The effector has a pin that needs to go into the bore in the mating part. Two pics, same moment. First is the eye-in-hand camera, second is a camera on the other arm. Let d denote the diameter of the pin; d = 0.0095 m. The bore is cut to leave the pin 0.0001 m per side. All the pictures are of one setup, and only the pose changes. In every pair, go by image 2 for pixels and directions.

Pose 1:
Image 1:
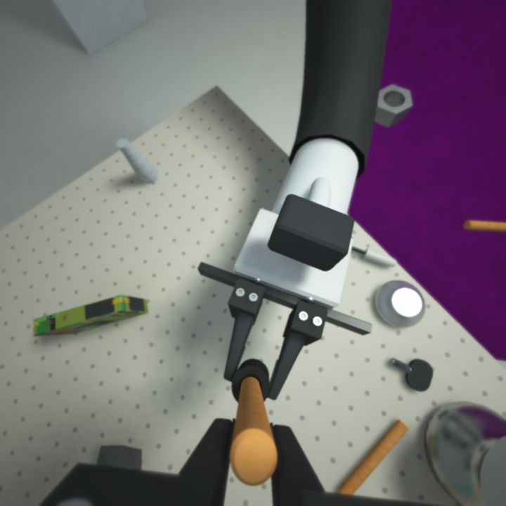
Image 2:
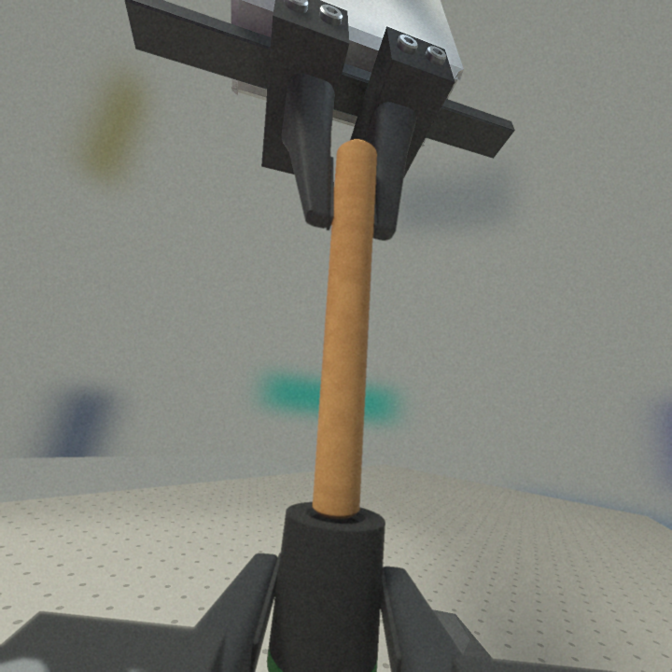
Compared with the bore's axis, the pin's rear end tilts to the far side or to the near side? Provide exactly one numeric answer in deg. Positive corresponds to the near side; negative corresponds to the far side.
6
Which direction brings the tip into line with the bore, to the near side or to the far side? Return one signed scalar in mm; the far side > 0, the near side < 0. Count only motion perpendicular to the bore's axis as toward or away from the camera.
0.0
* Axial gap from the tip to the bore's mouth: 0.6 mm

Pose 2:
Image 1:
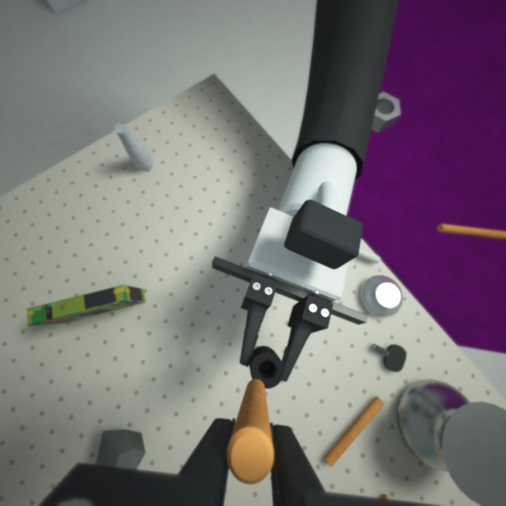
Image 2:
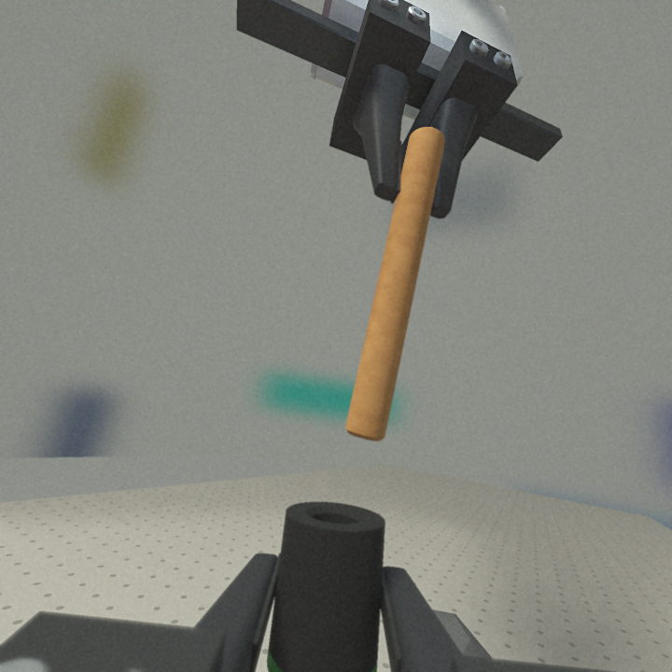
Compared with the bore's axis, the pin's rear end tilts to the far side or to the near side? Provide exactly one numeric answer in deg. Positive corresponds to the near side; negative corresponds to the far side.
6
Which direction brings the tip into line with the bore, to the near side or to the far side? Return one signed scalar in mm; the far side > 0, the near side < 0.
-7.8
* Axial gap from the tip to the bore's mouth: 15.1 mm
